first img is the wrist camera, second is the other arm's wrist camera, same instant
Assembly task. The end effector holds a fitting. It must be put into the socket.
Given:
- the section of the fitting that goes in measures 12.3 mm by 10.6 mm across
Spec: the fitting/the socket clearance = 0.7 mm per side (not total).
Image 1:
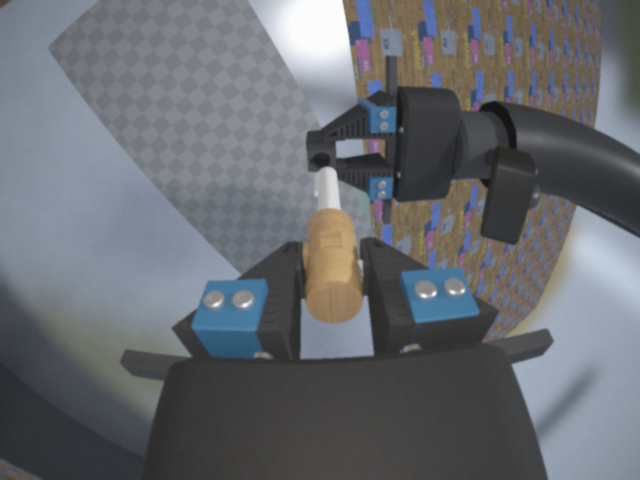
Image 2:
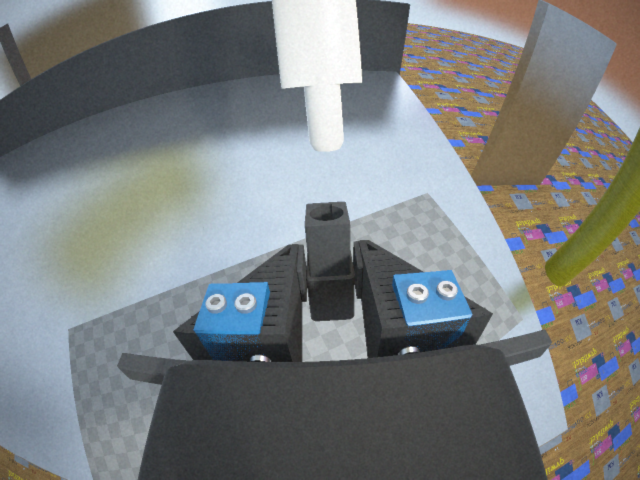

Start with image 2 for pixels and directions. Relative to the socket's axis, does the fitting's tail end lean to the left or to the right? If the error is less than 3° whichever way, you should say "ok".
ok
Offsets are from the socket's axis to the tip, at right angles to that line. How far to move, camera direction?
3 mm away from the camera.
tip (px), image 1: [327, 173]
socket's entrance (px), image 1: [321, 161]
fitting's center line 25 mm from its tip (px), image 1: [328, 195]
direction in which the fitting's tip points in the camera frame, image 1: [-0.01, -0.62, 0.78]
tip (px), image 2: [327, 148]
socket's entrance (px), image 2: [326, 212]
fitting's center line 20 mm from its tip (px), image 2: [321, 84]
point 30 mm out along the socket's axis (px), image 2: [321, 128]
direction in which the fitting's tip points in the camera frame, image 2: [0.09, 0.85, 0.52]
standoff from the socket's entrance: 24 mm
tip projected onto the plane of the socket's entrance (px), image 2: [331, 216]
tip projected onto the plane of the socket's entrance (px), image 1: [326, 158]
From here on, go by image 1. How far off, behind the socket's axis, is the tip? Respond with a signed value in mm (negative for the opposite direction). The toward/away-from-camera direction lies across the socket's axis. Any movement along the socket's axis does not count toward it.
-1
